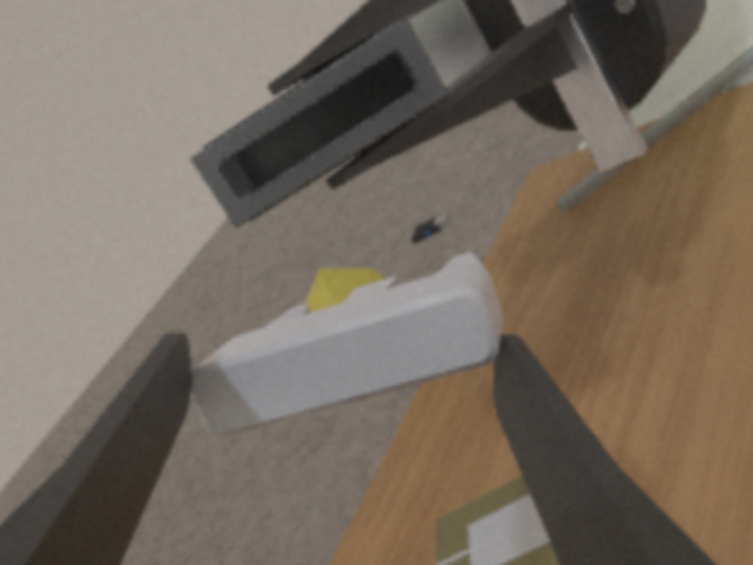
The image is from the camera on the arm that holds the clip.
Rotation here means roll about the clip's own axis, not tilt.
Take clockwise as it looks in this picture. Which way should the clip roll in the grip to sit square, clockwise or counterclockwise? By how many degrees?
Clockwise, 21 deg
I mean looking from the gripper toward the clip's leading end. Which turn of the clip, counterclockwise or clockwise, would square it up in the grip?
Clockwise
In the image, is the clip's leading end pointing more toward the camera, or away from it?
Away
